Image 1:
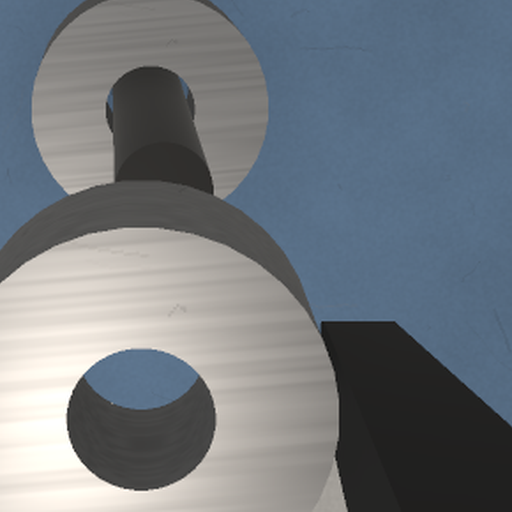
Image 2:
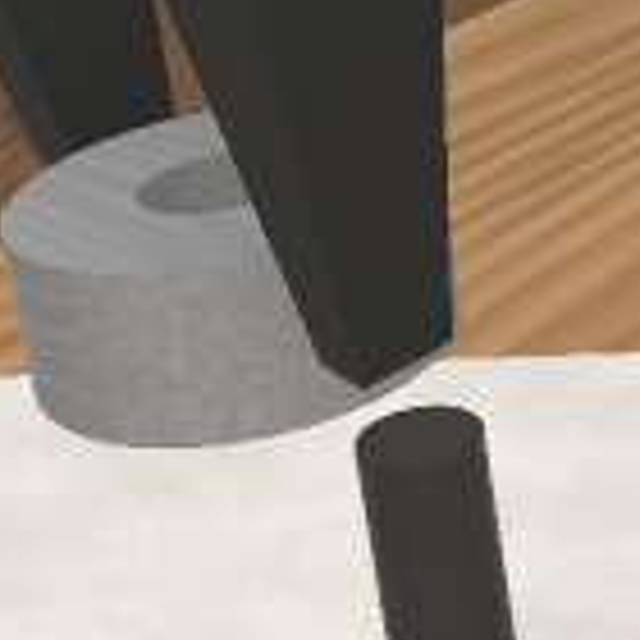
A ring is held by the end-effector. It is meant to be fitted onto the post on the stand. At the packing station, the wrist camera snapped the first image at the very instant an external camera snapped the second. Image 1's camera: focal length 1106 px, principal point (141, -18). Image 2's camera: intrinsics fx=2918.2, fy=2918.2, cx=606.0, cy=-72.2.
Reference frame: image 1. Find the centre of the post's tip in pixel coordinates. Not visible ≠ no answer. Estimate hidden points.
(163, 190)
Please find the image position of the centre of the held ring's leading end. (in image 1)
(141, 347)
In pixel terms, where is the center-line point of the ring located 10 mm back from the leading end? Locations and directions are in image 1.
(141, 397)
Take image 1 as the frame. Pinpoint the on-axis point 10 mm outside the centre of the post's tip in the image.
(169, 221)
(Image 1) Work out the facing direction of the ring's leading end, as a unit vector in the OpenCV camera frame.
[0.00, -0.11, 0.99]
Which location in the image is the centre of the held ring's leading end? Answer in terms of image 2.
(249, 348)
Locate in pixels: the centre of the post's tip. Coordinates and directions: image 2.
(418, 436)
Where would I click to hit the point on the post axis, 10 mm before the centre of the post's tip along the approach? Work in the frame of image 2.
(400, 323)
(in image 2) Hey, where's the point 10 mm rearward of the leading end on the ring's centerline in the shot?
(226, 229)
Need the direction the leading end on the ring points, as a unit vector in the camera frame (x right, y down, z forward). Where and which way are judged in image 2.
[0.14, 0.95, 0.29]
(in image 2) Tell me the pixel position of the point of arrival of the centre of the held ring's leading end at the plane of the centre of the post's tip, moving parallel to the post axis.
(273, 481)
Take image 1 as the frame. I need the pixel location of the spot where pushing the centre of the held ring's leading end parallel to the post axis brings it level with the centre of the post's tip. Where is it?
(138, 299)
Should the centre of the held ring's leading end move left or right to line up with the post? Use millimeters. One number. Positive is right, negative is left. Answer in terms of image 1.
4.0
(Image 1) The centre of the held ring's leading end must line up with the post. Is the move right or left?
right
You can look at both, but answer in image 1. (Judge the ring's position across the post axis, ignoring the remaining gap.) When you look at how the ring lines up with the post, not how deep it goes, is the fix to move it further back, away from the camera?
No
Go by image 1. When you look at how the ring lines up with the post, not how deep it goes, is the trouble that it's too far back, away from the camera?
Yes
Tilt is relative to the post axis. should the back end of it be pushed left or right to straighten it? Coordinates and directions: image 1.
right
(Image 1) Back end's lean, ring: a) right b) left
b
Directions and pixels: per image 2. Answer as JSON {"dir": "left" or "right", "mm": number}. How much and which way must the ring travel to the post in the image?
{"dir": "right", "mm": 11.9}
